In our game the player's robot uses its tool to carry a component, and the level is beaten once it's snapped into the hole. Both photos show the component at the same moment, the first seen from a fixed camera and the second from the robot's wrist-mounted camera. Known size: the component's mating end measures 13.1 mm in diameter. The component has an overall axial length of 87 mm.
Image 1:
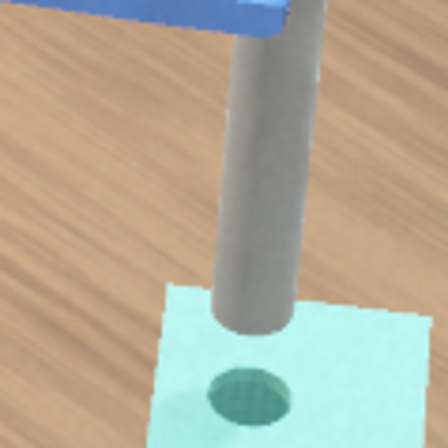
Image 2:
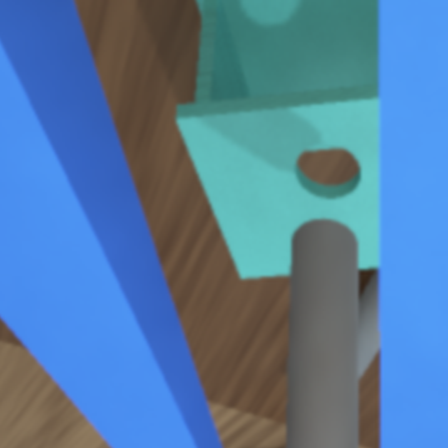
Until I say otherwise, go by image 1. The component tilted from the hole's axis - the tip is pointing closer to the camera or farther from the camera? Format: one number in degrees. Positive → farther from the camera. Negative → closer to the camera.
-1

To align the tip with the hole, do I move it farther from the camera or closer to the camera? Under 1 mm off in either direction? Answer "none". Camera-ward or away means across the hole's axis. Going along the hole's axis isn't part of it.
none

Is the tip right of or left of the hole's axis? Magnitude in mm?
1 mm left

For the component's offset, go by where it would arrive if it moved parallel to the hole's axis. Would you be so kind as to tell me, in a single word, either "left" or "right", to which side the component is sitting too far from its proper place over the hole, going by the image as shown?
left

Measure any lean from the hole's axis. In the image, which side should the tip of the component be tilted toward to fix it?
Left

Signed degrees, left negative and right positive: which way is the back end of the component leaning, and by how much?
-2°
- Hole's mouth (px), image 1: [249, 396]
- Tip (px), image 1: [252, 308]
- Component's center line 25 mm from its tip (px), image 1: [263, 186]
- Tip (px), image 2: [324, 245]
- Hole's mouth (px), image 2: [328, 172]
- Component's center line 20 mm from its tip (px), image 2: [323, 330]
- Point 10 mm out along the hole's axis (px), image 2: [326, 212]
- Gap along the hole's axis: 19 mm
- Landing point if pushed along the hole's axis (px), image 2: [327, 166]
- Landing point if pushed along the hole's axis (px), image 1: [240, 395]
